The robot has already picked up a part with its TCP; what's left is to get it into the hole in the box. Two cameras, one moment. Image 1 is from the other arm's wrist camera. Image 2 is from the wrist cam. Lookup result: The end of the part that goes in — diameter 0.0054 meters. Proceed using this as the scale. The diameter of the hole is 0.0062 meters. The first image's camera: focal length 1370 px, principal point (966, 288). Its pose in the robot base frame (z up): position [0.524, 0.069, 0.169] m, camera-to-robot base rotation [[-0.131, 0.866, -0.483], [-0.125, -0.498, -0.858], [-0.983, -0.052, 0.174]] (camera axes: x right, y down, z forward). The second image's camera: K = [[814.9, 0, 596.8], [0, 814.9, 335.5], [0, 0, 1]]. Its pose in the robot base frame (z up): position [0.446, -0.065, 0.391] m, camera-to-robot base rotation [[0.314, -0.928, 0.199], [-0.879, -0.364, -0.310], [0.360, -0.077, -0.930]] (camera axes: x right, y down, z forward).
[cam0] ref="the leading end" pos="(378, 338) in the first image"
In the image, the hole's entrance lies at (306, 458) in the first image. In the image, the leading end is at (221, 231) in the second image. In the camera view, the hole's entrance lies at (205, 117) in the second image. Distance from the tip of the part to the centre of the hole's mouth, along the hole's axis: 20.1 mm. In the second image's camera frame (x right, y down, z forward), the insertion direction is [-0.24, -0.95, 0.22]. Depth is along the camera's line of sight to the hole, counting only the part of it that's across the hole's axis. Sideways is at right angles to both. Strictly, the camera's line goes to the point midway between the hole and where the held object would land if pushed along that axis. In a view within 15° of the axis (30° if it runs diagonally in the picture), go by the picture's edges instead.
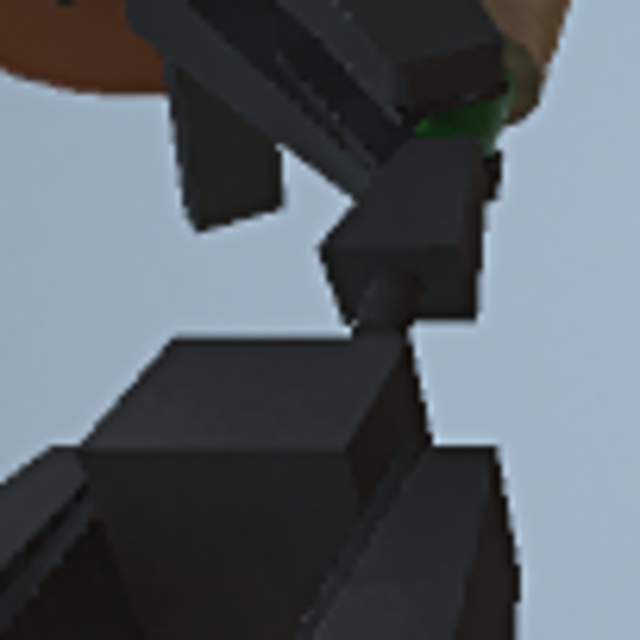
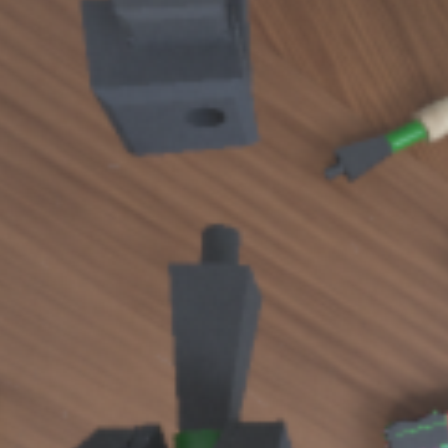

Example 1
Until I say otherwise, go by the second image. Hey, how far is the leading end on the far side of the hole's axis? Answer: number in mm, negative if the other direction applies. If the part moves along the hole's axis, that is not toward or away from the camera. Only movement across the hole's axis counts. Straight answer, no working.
-0.1
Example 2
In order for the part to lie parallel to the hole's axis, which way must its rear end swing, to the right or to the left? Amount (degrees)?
11° right
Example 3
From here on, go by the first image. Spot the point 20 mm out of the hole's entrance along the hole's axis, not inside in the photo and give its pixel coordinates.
(380, 341)
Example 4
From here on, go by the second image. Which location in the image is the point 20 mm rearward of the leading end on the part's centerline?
(213, 354)
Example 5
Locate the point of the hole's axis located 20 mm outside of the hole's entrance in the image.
(223, 231)
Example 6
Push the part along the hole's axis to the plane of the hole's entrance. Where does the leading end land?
(204, 117)
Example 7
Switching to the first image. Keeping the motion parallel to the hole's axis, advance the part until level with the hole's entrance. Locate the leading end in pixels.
(304, 457)
